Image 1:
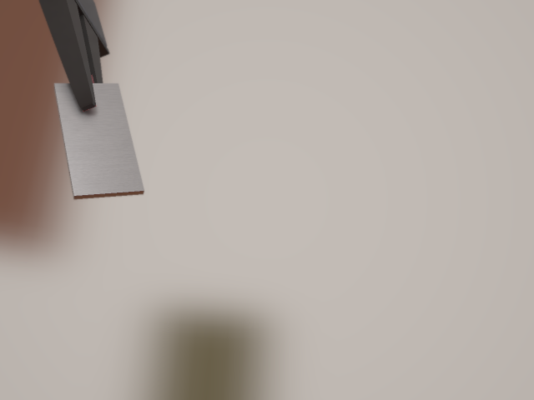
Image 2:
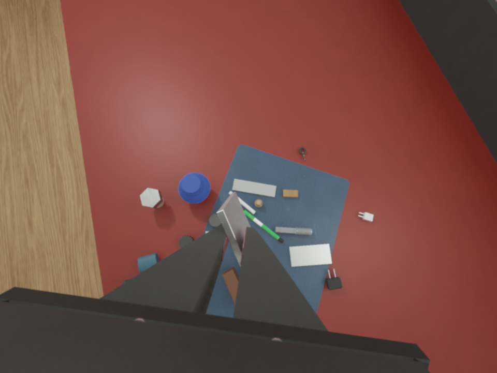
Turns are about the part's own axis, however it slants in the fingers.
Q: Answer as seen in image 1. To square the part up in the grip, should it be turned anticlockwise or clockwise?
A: anticlockwise
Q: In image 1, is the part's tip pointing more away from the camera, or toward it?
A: toward
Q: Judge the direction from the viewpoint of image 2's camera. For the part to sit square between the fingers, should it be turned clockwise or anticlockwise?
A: clockwise
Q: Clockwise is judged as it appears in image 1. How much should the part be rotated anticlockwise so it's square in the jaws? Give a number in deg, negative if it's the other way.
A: 30
